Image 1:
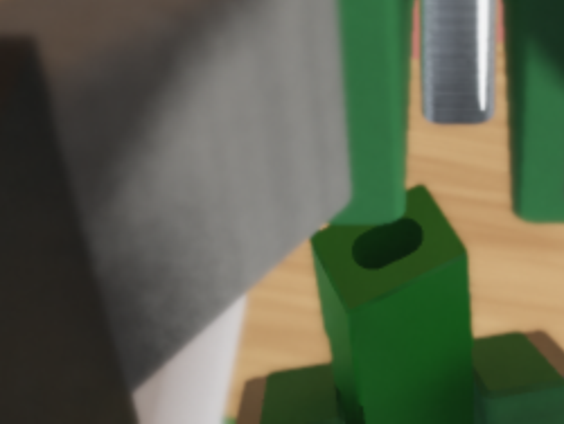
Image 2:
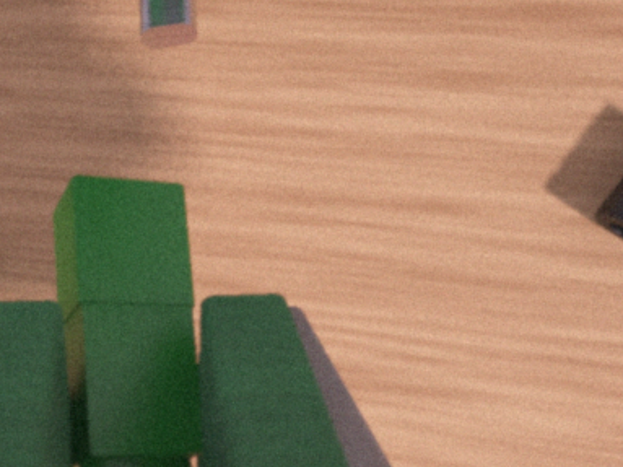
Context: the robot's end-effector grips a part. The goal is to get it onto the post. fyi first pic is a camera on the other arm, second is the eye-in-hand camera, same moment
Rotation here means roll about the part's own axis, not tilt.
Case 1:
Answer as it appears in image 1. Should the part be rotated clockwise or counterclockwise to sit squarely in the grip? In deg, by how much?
18° clockwise
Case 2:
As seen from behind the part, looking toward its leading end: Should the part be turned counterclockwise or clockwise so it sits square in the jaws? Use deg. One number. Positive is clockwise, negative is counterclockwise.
-18
